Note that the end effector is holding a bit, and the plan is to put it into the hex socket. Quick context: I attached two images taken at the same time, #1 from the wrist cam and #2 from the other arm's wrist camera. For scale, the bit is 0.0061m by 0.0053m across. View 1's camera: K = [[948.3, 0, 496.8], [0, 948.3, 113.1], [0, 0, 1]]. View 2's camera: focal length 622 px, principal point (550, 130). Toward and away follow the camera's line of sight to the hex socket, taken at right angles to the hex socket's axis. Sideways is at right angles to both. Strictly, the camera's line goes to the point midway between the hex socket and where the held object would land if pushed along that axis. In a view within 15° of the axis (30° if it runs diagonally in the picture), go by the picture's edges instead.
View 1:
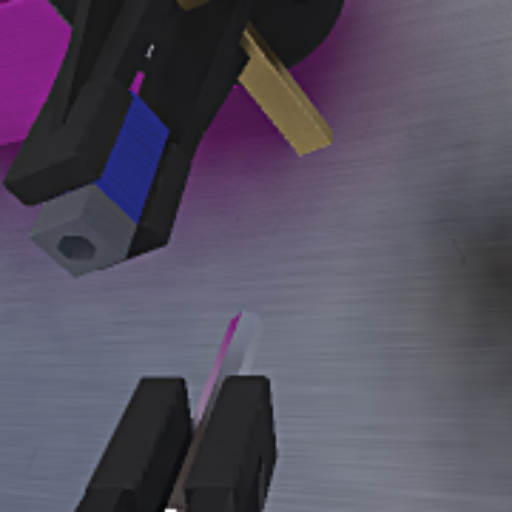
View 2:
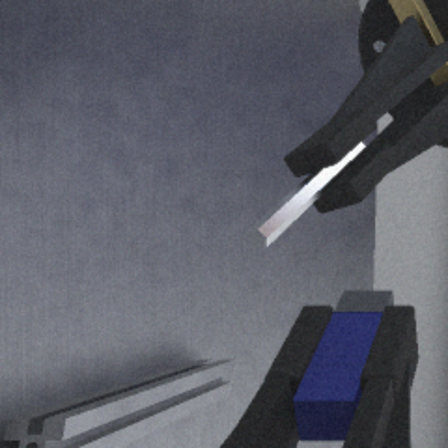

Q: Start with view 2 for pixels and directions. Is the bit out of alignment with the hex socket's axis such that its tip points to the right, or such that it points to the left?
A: Left

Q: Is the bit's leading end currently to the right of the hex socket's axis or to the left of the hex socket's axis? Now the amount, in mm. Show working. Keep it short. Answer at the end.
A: Tip at (256, 239), hex socket at (370, 308)
Gap along the axis ≈ 3.7 mm
Pushed straight in, it lands at (249, 247)
Its miss has a component of 135.3 px to the left
Scale that way ≈ 4.25 px/mm
Offset = 135.3 / 4.25 = 31.8 mm
Answer: Left, 31.8 mm

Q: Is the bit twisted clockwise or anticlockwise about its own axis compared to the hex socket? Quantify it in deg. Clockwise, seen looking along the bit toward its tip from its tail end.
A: Clockwise, 13°

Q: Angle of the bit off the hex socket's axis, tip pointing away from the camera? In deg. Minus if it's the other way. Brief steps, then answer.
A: Tip at (256, 239)
30 mm back along its center line: (326, 175)
If it were straight, that would be at (300, 182)
The difference has a component of 20.8 px nearer to the camera
At about 3.06 px/mm, that's 20.8 / 3.06 = 6.8 mm
Its tail end leans asin(6.8 / 30) = 13° that way, so its tip points further from the camera
Answer: +13
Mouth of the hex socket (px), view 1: (77, 248)
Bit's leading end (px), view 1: (247, 323)
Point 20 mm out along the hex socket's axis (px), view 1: (38, 344)
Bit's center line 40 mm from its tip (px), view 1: (186, 489)
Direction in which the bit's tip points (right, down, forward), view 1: [-0.03, -0.38, 0.92]
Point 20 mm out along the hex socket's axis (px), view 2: (388, 261)
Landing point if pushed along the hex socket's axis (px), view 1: (251, 307)
